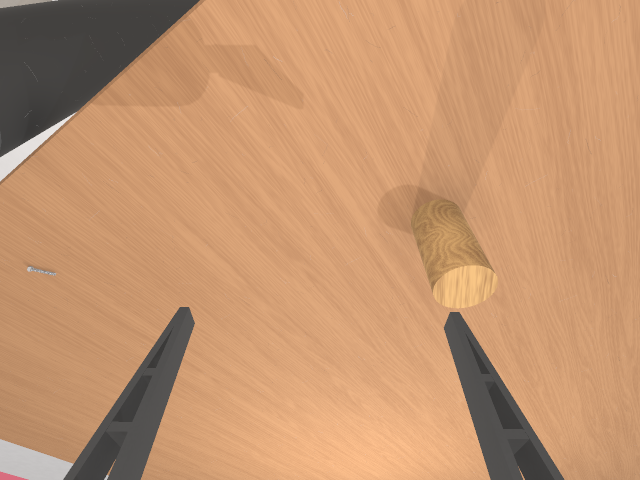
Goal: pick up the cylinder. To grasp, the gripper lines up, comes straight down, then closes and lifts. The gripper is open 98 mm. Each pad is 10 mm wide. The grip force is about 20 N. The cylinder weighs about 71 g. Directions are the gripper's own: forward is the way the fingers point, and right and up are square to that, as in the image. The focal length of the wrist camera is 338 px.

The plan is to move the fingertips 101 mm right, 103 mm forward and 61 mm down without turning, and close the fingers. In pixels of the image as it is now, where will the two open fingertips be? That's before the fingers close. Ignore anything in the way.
(391, 257) and (524, 259)

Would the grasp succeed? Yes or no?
Yes

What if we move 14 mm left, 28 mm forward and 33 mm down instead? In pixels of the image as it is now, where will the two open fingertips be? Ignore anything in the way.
(196, 311) and (388, 314)

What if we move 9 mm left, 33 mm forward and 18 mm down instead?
(202, 284) and (400, 287)
